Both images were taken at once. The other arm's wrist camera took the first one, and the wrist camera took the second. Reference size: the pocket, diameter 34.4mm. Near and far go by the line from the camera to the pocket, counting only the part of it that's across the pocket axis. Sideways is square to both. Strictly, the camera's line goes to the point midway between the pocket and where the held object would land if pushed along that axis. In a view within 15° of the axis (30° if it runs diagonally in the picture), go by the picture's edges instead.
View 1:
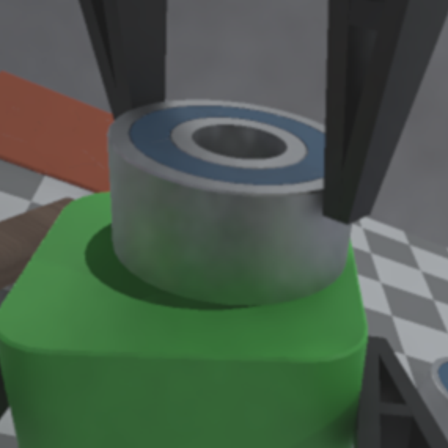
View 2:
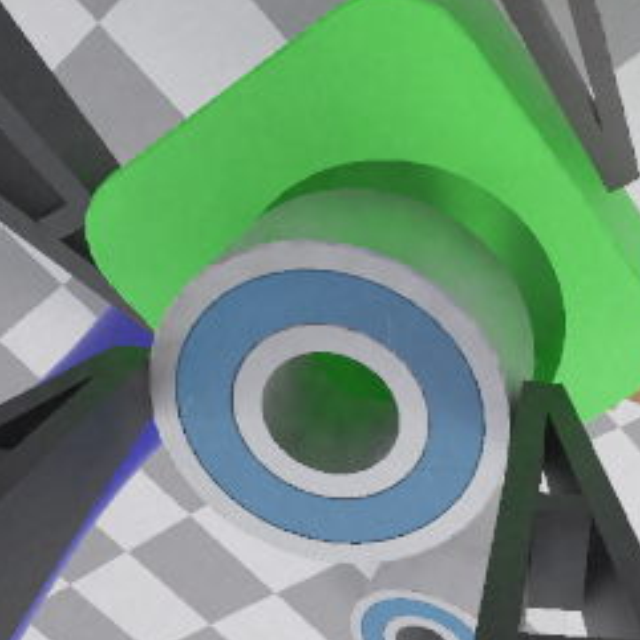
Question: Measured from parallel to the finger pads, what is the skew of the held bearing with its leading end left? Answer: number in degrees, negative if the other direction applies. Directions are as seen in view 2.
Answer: -4
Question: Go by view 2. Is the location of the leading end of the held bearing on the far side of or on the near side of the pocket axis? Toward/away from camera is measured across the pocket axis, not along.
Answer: far side
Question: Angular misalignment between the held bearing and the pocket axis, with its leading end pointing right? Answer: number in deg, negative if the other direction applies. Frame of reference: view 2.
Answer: 3
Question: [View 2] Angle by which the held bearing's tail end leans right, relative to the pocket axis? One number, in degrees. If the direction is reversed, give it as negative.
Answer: -3
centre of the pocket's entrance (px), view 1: (209, 251)
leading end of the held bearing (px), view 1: (234, 243)
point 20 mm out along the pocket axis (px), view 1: (208, 114)
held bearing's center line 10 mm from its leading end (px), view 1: (237, 180)
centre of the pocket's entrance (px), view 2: (400, 321)
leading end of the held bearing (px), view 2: (373, 345)
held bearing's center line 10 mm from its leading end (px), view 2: (347, 387)
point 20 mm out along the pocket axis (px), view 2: (363, 410)
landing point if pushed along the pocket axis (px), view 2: (375, 340)
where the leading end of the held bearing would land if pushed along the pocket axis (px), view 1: (234, 251)
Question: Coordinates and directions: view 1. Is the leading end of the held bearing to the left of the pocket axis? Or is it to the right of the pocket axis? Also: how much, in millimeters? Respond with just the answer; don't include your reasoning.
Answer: 3.5 mm right
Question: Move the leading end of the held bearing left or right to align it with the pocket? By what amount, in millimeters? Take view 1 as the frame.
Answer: 3.5 mm left
